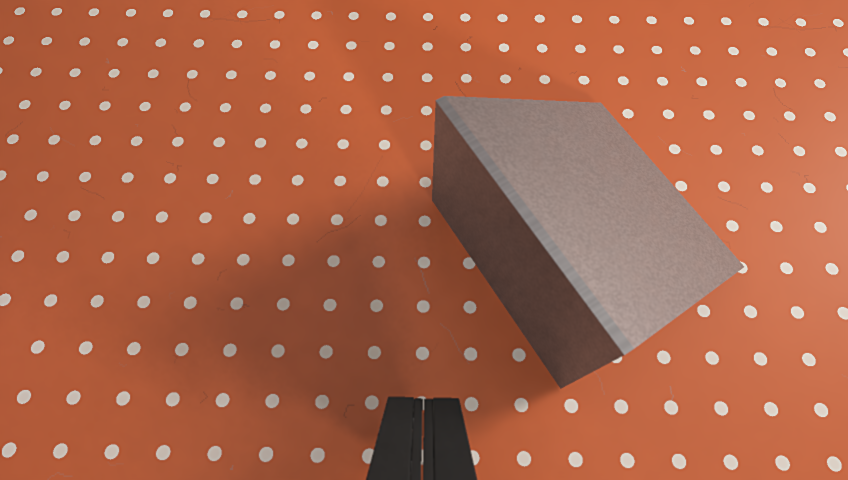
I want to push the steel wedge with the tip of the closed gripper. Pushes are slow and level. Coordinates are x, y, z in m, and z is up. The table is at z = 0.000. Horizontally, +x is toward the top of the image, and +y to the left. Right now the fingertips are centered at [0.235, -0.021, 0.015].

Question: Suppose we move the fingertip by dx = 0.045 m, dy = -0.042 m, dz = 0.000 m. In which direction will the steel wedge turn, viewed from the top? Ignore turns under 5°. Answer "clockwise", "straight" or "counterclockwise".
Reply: counterclockwise
